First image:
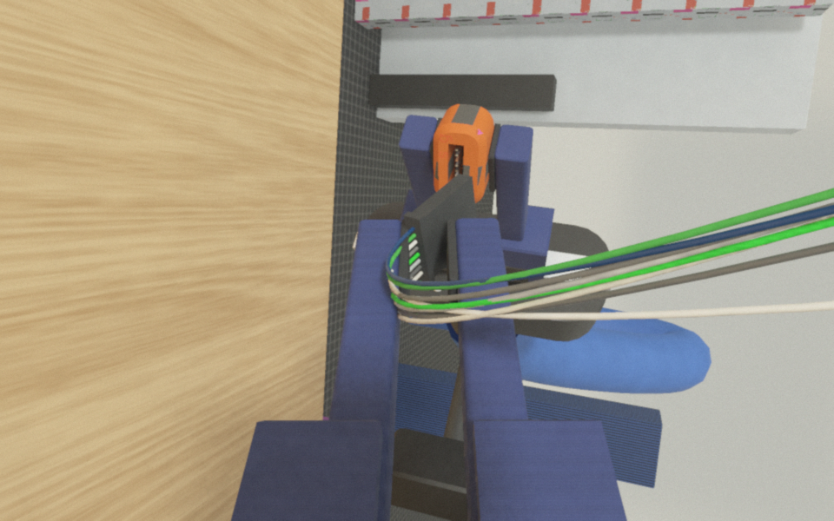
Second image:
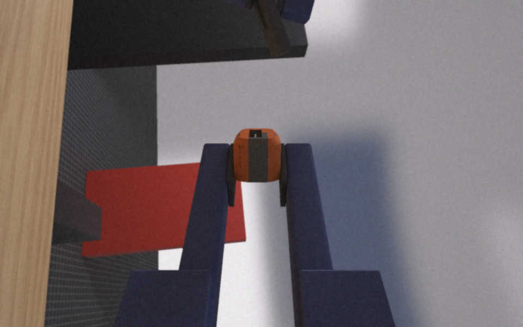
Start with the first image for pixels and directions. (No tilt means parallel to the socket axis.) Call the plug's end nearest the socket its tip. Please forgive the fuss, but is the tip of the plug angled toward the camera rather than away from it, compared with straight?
Yes
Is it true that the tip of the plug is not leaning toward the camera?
No
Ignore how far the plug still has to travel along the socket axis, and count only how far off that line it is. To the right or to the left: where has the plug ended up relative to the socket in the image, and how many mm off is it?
To the right, 7.7 mm
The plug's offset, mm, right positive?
7.7 mm
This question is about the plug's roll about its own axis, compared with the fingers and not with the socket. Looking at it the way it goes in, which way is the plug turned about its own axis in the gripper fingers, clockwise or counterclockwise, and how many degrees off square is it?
9° counterclockwise
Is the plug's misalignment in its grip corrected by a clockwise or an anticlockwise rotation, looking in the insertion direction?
Clockwise
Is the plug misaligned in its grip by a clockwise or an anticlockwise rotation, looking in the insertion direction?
Anticlockwise
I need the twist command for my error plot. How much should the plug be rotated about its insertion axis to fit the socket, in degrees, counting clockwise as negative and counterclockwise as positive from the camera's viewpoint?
-9°
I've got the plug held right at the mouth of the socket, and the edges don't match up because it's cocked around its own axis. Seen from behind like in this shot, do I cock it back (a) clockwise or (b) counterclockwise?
a
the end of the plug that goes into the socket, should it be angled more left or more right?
left
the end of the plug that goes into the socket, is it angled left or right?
right
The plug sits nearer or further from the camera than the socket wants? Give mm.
Nearer, 11.7 mm.
